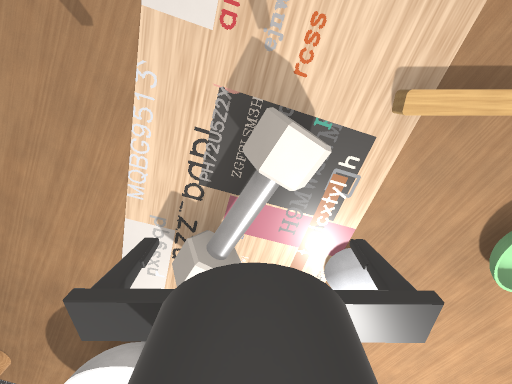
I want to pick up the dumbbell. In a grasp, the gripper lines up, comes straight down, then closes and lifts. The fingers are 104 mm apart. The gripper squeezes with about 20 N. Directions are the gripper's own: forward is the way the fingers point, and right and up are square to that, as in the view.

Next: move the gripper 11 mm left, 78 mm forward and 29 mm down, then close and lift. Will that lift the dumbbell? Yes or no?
No

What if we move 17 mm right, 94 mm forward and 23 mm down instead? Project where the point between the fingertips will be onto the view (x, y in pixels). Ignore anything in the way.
(272, 201)

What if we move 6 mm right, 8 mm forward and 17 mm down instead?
(264, 255)

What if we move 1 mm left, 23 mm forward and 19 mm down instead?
(253, 243)

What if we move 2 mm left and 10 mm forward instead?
(251, 231)
